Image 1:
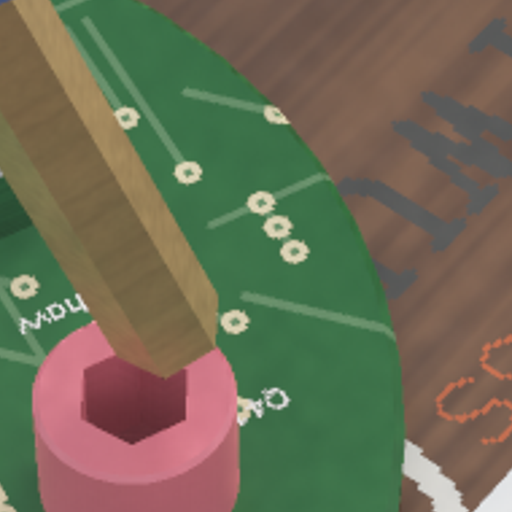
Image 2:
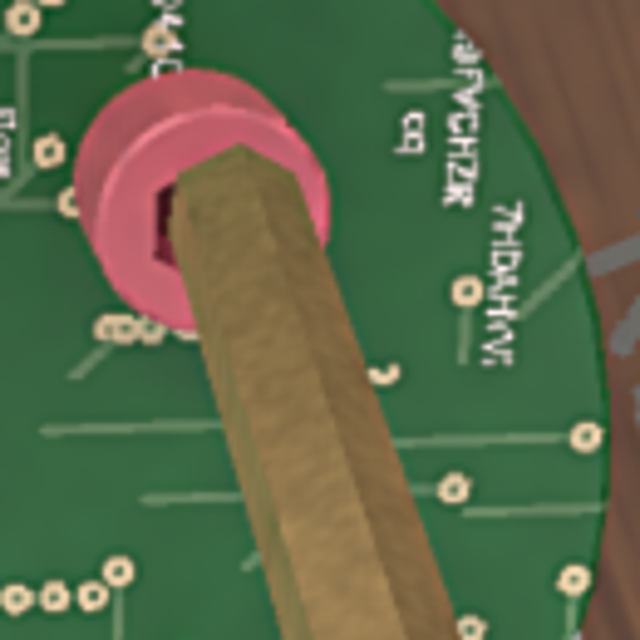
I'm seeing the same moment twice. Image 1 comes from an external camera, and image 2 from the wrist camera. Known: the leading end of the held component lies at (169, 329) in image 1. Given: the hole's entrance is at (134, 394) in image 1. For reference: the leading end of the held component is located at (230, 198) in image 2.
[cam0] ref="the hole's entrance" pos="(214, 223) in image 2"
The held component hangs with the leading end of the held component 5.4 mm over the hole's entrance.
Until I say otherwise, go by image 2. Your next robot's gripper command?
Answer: Tilt the held component's rear end 16° up in the image, pivoting on its tip. Roll it 2° counterclockwise, as seen from its rear end. Move the held component 2.9 mm down in the image. Then guide it straight in.
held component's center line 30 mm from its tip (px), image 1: (38, 109)
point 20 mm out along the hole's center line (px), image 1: (123, 217)
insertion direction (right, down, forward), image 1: [0.00, 0.63, 0.77]
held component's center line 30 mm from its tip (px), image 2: (330, 510)
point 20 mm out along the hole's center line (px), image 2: (281, 322)
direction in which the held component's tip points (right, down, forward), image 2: [-0.01, -0.61, 0.79]
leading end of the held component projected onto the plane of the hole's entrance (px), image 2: (214, 175)
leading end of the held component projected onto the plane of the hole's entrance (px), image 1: (171, 375)

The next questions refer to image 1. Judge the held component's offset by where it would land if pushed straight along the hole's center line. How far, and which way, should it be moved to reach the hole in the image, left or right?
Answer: 2.6 mm left
